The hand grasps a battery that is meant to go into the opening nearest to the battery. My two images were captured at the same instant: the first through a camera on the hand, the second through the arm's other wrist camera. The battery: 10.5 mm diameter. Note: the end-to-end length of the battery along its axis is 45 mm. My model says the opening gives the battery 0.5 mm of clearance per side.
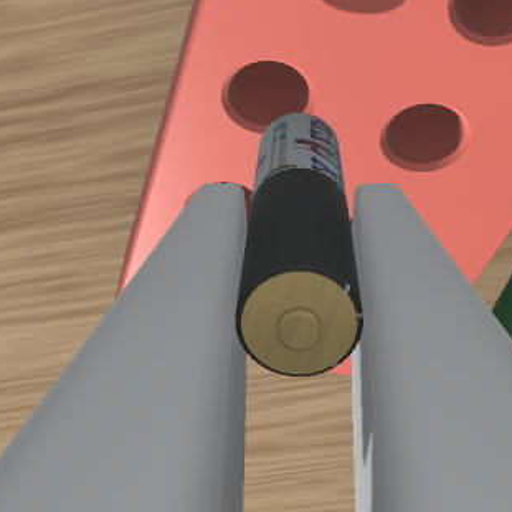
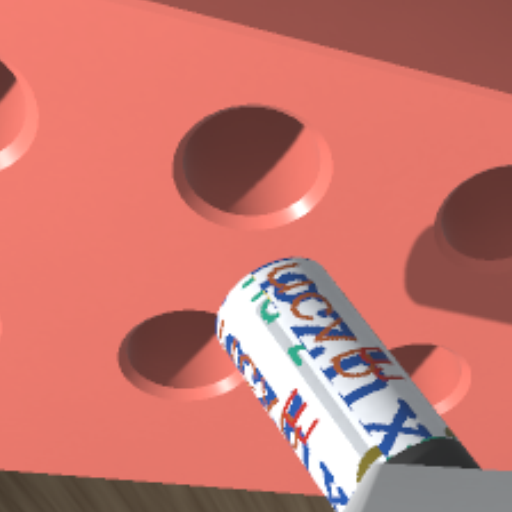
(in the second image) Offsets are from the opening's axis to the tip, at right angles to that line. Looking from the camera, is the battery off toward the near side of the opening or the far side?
Far side
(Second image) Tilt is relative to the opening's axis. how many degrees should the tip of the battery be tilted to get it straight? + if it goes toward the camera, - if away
-2°
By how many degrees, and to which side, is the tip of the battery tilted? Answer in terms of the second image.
22° to the left
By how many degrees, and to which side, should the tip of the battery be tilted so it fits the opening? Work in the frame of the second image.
22° to the right
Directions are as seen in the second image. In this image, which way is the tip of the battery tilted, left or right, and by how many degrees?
Left, 22 degrees
